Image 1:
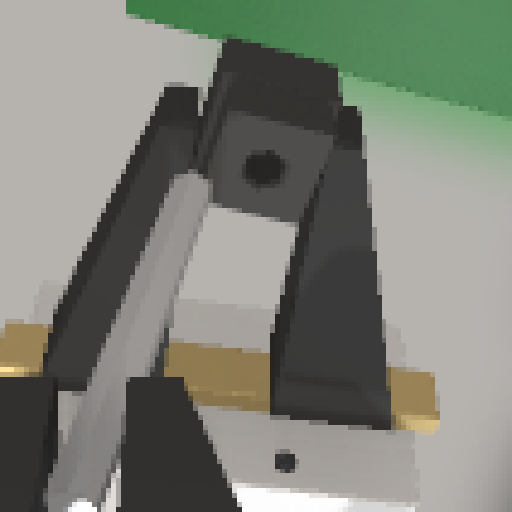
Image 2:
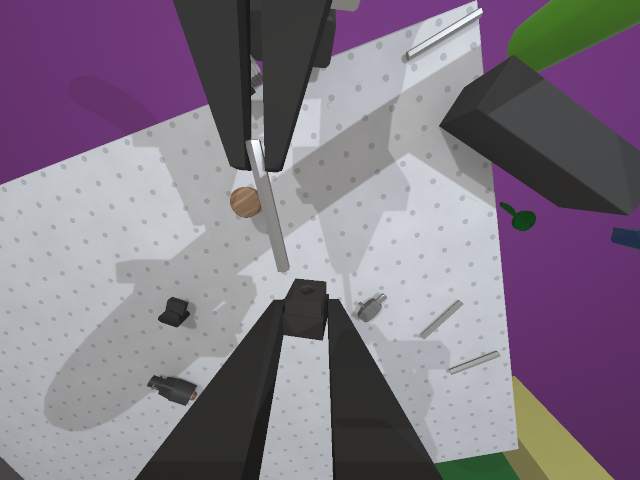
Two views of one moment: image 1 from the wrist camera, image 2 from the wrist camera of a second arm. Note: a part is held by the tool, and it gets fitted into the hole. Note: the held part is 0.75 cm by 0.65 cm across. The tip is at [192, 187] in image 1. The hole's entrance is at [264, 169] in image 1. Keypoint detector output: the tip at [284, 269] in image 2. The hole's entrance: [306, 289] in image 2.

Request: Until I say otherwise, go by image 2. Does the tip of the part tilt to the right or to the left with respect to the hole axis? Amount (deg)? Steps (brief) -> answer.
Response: Tip at [284, 269]
50 mm back along its center line: [262, 179]
If it were straight, that would be at [278, 178]
The difference has a component of 16.9 px to the left
At about 2.09 px/mm, that's 16.9 / 2.09 = 8.1 mm
Its tail end leans asin(8.1 / 50) = 9° that way, so its tip points to the right
Answer: right, 9°
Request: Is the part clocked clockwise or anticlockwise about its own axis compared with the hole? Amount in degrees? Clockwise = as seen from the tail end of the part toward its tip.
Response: Unclear from this view: somewhere between 2° anticlockwise and 34° anticlockwise. A closer look or another angle would help.
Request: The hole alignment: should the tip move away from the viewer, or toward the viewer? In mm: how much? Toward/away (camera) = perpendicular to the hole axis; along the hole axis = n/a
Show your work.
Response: Image 2: tip at [284, 269], hole at [306, 289]
Image 1: tip at [192, 187], hole at [264, 169]
Let g be the gap along the axis, d the offset away from image 2's camera, and s the offset to the right in image 2
s ≈ -12.6 mm
In image 2 it looks 11.4 mm out along the axis: 0.83 g + 0.56 d + 0.03 s = 11.4
In image 1 it looks 3.0 mm out along the axis: 0.59 g - 0.81 d + 0.02 s = 3.0
Solving: g = 11.3 mm, d = 4.2 mm
Answer: toward, 4.2 mm
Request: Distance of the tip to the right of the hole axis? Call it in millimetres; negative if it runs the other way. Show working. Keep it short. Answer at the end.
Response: Tip at [284, 269], hole at [306, 289]
Gap along the axis ≈ 11.4 mm
Pushed straight in, it lands at [285, 286]
Its miss has a component of 21.8 px to the left
Scale that way ≈ 1.73 px/mm
Offset = 21.8 / 1.73 = 12.6 mm
Answer: -12.6
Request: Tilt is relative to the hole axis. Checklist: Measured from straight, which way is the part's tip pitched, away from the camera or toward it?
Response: The tip is pitched 3° toward the camera.
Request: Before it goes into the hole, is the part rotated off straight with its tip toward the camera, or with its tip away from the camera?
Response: It's rotated with its tip toward the camera.
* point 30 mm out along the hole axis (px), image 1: [266, 280]
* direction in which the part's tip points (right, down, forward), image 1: [0.21, -0.48, 0.85]
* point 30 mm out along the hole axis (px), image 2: [306, 241]
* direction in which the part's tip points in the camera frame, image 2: [0.16, 0.93, 0.33]
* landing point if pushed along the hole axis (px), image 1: [195, 150]
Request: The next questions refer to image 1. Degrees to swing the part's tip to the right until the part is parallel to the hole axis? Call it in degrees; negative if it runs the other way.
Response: -9
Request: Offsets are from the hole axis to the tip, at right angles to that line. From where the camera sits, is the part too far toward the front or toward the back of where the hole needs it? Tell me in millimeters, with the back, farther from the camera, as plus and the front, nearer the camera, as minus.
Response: -3.8 mm
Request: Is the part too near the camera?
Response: Yes
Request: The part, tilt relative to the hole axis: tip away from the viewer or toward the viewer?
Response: away
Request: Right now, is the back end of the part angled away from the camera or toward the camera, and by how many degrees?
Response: Toward the camera, 2 degrees
